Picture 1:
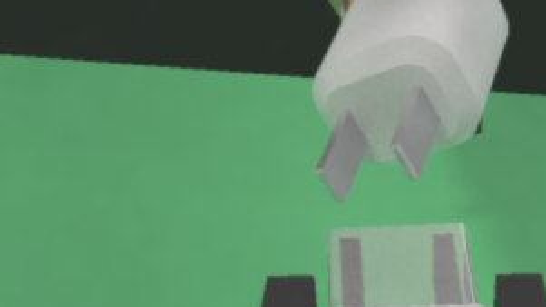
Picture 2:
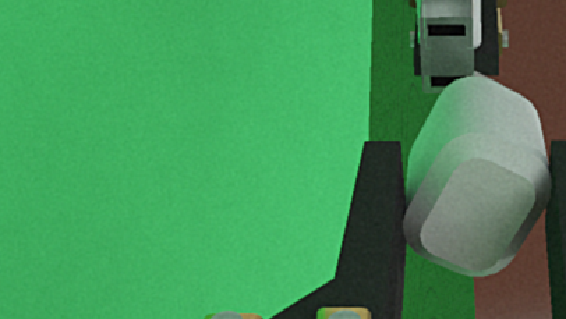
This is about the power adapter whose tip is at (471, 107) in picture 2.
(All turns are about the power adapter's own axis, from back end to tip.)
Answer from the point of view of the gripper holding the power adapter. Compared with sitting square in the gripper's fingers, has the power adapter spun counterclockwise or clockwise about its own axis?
Clockwise

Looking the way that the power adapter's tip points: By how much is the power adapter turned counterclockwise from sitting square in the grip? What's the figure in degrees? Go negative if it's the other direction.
-28

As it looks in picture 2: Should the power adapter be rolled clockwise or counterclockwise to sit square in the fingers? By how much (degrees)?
Counterclockwise, 28°

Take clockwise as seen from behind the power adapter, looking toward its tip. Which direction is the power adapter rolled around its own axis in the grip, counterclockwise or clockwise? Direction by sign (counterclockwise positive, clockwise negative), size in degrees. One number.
-28
